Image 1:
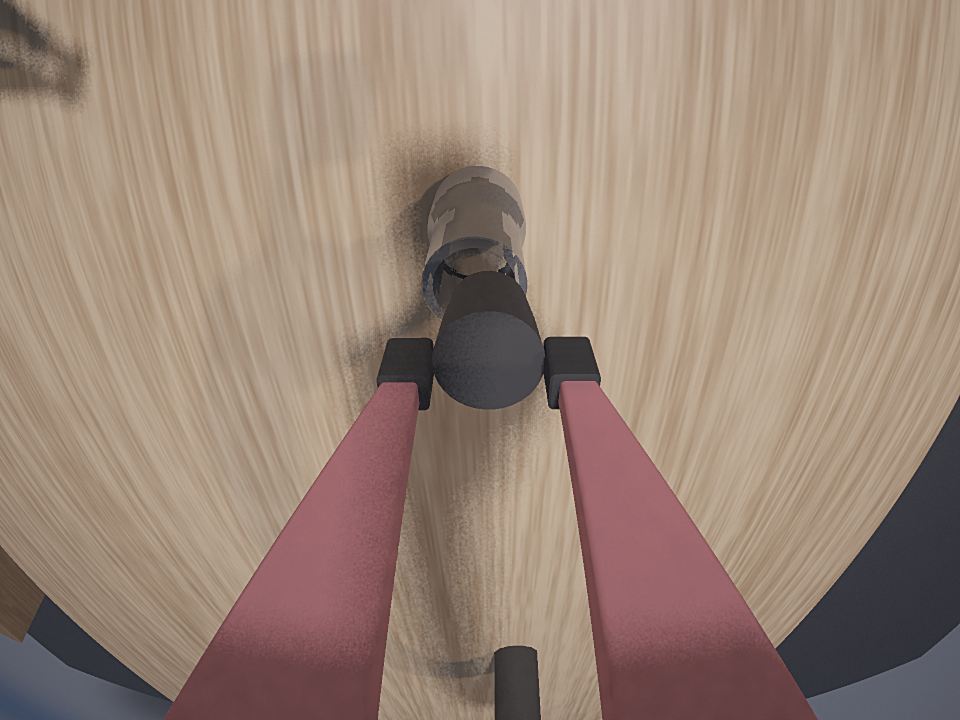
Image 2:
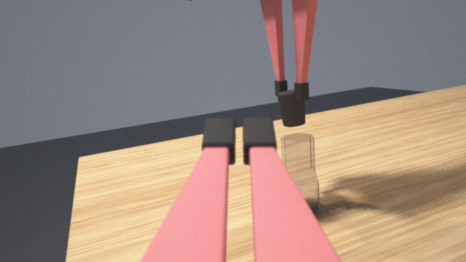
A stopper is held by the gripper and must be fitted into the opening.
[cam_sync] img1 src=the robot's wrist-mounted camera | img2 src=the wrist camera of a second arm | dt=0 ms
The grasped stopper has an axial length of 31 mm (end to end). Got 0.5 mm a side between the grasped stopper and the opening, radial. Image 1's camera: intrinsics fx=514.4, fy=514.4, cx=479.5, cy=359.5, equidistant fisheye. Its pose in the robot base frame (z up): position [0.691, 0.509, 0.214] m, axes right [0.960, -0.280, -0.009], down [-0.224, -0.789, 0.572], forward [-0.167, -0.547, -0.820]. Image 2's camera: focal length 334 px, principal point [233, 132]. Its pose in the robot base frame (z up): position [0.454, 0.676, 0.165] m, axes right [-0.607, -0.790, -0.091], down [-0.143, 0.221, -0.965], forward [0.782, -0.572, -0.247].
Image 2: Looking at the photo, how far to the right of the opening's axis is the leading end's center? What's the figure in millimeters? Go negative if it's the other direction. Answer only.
-2.3

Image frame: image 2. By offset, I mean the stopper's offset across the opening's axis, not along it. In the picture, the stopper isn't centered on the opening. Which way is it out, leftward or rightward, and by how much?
Leftward, 2.3 mm

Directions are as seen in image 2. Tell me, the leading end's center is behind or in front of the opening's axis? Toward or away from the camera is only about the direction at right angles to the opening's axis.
Behind

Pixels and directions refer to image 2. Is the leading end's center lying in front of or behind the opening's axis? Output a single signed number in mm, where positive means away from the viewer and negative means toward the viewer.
3.5

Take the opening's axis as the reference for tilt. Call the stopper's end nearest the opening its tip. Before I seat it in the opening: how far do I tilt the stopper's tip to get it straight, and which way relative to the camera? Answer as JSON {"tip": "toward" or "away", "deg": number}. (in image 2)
{"tip": "toward", "deg": 2.8}

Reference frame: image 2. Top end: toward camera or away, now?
toward

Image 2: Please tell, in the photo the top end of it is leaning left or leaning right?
left

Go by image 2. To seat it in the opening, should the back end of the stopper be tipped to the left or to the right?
right
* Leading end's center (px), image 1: [488, 306]
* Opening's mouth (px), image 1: [474, 286]
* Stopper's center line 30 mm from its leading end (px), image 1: [488, 360]
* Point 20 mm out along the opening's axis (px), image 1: [472, 320]
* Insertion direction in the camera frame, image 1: [0.01, -0.57, 0.82]
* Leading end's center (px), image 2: [294, 123]
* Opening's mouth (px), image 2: [297, 137]
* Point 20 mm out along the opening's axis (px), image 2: [296, 117]
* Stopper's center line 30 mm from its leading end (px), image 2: [290, 93]
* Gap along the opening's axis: 12.9 mm
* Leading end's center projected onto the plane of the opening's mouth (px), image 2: [294, 136]
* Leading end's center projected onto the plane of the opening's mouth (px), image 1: [488, 286]
